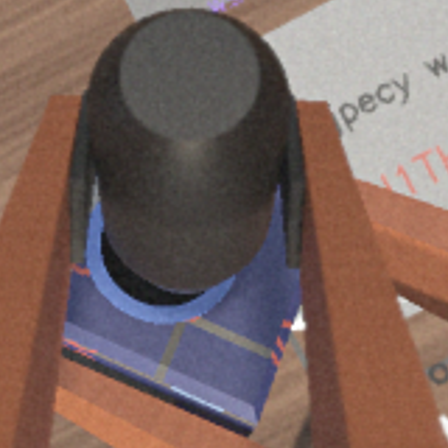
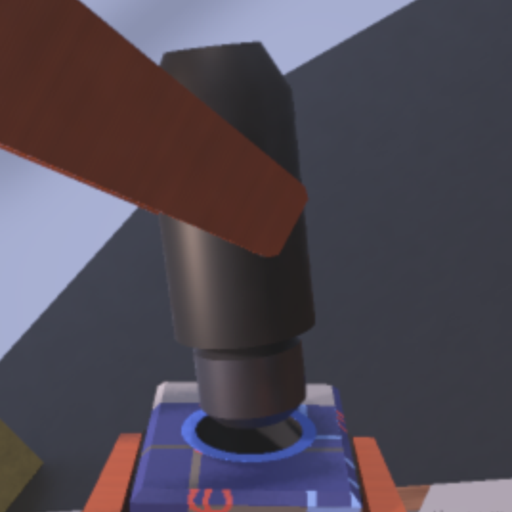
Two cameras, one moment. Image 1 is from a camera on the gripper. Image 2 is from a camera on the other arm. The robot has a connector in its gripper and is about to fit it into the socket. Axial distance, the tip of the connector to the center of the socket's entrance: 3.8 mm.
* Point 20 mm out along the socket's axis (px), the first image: x=183, y=186
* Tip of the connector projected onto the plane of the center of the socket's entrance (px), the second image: x=254, y=436
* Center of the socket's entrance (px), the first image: x=162, y=245
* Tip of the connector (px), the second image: x=255, y=414
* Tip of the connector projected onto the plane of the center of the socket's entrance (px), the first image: x=182, y=246
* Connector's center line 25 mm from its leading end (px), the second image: x=236, y=257
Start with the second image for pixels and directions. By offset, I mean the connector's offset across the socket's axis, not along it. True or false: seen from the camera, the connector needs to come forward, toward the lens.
False
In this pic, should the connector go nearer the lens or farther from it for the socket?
Farther
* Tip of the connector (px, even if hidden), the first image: x=186, y=236
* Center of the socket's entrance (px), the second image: x=248, y=429
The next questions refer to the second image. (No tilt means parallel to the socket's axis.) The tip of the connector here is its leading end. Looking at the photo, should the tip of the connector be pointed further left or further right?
It should be pointed further left.
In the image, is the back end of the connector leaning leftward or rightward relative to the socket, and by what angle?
Leftward, 7°
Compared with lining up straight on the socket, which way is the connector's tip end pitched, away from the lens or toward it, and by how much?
Toward the lens, 5°
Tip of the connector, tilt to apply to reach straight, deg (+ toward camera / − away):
-5°
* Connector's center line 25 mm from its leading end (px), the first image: x=187, y=175
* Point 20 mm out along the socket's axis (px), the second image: x=251, y=311
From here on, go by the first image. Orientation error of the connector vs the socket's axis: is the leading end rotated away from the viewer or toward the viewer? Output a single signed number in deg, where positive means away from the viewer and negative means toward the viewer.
7
